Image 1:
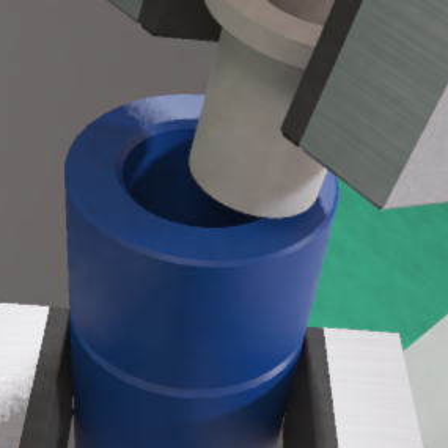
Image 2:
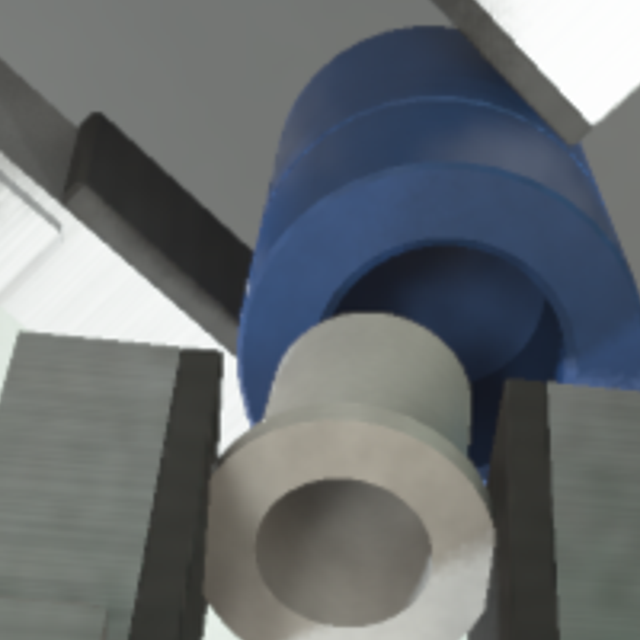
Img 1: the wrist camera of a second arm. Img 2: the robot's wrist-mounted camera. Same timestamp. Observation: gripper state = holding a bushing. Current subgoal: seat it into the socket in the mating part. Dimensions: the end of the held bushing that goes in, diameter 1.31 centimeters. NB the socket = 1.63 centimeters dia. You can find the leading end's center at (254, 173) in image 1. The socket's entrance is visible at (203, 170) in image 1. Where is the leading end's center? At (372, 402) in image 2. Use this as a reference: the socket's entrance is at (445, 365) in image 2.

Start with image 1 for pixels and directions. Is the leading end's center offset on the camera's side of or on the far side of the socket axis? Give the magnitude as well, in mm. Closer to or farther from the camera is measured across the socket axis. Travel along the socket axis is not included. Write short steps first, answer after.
Image 1: leading end at (254, 173), socket at (203, 170)
Image 2: leading end at (372, 402), socket at (445, 365)
Let g be the gap along the axis, d the offset away from image 1's camera, and s the offset to the right in image 1
s ≈ 5.0 mm
In image 1 it looks 0.2 mm out along the axis: 0.8 g + 0.6 d - 0.02 s = 0.2
In image 2 it looks -5.0 mm across the axis (right is positive): 0.57 d - 0.82 s = -5.0
Solving: g = 1.6 mm, d = -1.6 mm
Answer: Camera's side, 1.6 mm
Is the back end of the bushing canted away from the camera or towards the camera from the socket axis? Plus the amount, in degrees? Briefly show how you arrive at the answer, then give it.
Leading end at (254, 173)
10 mm back along its center line: (283, 84)
If it were straight, that would be at (268, 83)
The difference has a component of 2.1 px away from the camera
At about 6.03 px/mm, that's 2.1 / 6.03 = 0.3 mm
Its back end leans asin(0.3 / 10) = 2° that way, so its leading end points towards the camera
Answer: Away, 2°
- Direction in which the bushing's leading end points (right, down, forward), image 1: [-0.24, 0.65, 0.72]
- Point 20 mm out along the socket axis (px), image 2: (455, 490)
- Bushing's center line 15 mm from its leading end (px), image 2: (349, 522)
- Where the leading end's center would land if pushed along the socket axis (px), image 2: (372, 394)
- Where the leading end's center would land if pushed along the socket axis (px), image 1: (252, 186)
